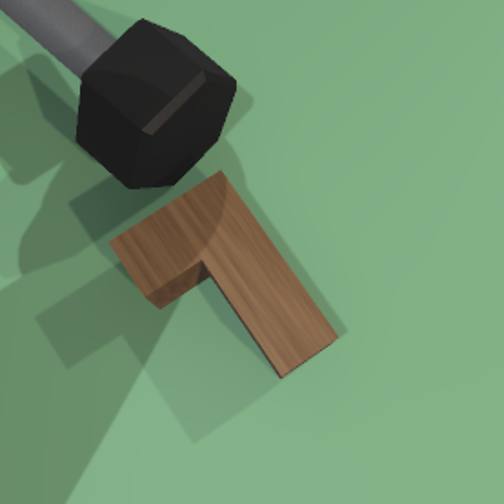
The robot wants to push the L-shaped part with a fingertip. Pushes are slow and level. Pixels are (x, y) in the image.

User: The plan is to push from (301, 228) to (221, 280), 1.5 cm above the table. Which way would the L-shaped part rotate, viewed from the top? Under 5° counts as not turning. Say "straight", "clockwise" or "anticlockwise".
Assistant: straight
